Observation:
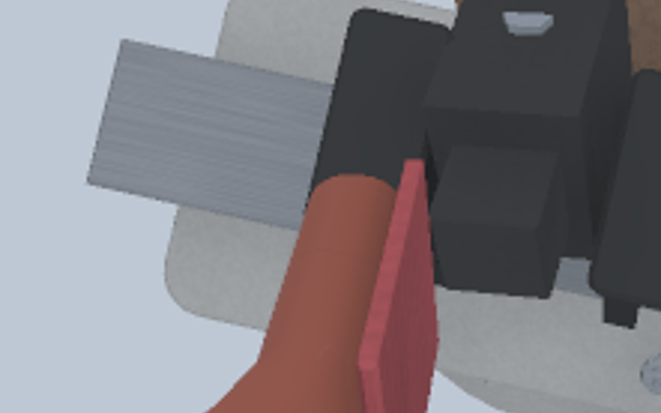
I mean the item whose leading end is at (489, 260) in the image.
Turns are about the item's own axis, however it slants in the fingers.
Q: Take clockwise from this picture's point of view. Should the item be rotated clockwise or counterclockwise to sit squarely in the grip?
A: clockwise
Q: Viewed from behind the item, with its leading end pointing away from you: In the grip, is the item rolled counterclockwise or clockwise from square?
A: clockwise
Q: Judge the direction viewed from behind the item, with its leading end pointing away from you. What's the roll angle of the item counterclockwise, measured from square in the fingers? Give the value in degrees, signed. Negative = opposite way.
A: -12
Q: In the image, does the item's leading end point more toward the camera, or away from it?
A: toward
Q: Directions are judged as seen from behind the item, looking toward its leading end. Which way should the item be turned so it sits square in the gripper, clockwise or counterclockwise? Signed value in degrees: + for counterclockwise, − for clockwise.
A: 12
